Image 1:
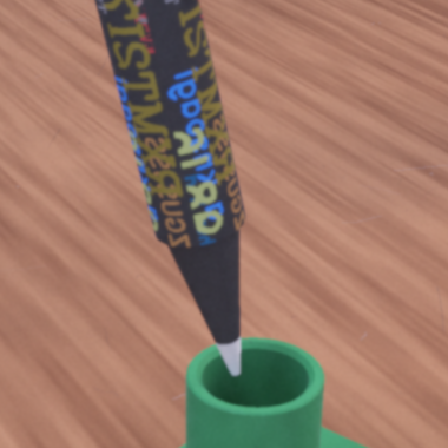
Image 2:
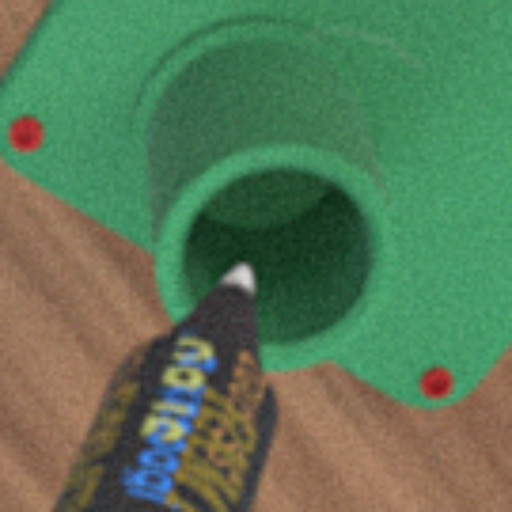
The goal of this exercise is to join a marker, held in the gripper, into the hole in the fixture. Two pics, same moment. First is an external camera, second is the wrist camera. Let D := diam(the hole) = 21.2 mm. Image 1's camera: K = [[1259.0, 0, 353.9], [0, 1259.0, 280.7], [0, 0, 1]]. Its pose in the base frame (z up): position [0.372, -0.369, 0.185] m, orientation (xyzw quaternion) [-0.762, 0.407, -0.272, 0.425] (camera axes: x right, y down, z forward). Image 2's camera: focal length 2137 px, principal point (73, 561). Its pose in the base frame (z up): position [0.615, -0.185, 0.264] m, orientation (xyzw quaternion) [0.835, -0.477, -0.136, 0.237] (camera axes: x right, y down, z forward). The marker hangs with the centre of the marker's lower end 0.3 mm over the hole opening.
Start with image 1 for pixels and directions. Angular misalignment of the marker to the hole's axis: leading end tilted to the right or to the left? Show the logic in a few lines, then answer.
Leading end at (235, 373)
50 mm back along its center line: (180, 139)
If it were straight, that would be at (242, 137)
The difference has a component of 61.7 px to the left
At about 5.7 px/mm, that's 61.7 / 5.7 = 10.8 mm
Its back end leans asin(10.8 / 50) = 12° that way, so its leading end points to the right
So: Right
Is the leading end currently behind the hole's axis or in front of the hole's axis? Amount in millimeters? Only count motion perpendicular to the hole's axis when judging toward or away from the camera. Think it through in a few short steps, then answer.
Image 1: leading end at (235, 373), hole at (255, 373)
Image 2: leading end at (243, 272), hole at (278, 263)
Let g be the gap along the axis, d the offset away from image 1's camera, and s the offset to the right in image 1
s ≈ -3.9 mm
In image 1 it looks -0.1 mm out along the axis: 0.83 g + 0.56 d + 0.01 s = -0.1
In image 2 it looks 0.2 mm out along the axis: 0.41 g - 0.9 d + 0.14 s = 0.2
Solving: g = 0.4 mm, d = -0.7 mm
So: In front, 0.7 mm
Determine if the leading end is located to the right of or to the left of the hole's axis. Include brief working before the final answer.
Leading end at (235, 373), hole at (255, 373)
Gap along the axis ≈ 0.3 mm
Pushed straight in, it lands at (235, 374)
Its miss has a component of 20.0 px to the left
Scale that way ≈ 5.11 px/mm
Offset = 20.0 / 5.11 = 3.9 mm
So: Left
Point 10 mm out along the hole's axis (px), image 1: (257, 330)
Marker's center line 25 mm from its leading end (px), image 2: (205, 373)
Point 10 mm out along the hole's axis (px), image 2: (285, 301)
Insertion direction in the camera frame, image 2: [0.00, -0.53, 0.85]
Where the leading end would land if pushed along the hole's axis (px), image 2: (243, 271)
